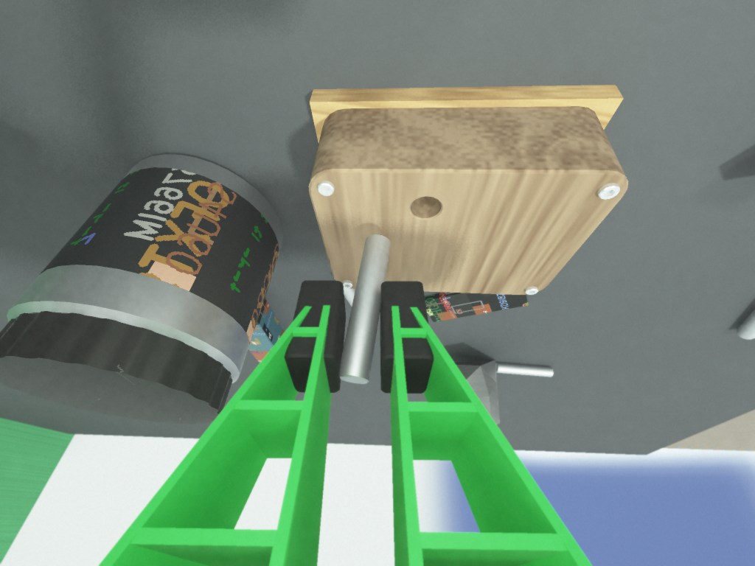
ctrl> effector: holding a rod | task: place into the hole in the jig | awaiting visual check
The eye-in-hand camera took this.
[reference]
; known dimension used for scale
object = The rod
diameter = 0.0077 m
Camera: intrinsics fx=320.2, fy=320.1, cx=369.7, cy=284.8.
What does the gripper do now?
Tilt the rod's back end 5° right and 2° closer to the camera, pivoting on its tip. Move the rod 13.6 mm right and 7.8 mm closer to the camera. Then slide it straight in.
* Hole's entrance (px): [425, 208]
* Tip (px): [378, 241]
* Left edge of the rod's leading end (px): [365, 240]
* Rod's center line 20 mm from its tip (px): [367, 301]
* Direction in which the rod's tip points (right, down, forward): [0.16, -0.88, 0.46]
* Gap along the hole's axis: 5.8 mm
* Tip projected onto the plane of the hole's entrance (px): [379, 226]
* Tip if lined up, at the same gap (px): [426, 224]
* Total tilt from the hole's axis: 6°
